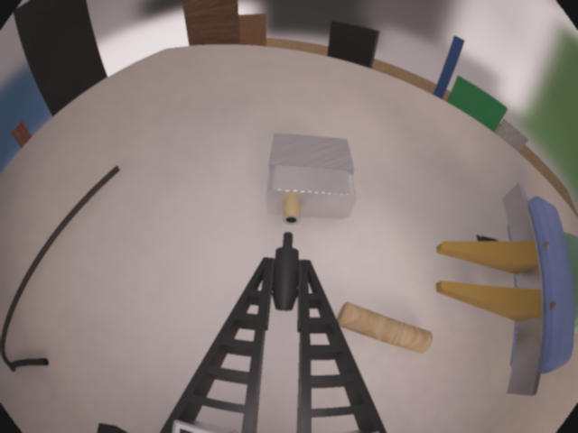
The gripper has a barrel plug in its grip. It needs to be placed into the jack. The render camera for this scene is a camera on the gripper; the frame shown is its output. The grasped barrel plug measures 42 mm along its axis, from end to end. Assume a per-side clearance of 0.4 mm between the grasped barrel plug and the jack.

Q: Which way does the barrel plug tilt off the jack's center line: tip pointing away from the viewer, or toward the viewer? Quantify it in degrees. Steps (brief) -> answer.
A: If it were straight, the barrel plug would be seen about 61° from end-on
It's seen about 61° from end-on
Its tail end leans 61 - 61 = 0°
=> 0 degrees
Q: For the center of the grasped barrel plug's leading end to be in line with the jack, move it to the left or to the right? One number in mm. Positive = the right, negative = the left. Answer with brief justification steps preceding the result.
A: Tip at [288, 233], jack at [291, 219]
Gap along the axis ≈ 7.3 mm
Pushed straight in, it lands at [288, 222]
Its miss has a component of 2.3 px to the left
Scale that way ≈ 1.77 px/mm
Offset = 2.3 / 1.77 = 1.3 mm
=> 1.3
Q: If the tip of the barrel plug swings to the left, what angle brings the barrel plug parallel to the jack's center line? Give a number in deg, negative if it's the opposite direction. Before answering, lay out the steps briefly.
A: Tip at [288, 233]
30 mm back along its center line: [285, 286]
If it were straight, that would be at [285, 286]
The difference has a component of 0.0 px to the left
At about 2.04 px/mm, that's 0.0 / 2.04 = 0.0 mm
Its tail end leans asin(0.0 / 30) = 0° that way
=> 0
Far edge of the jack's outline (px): [291, 222]
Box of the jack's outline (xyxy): [285, 216, 296, 222]
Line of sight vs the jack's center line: 58 degrees
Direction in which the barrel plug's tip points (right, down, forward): [0.05, -0.83, 0.55]
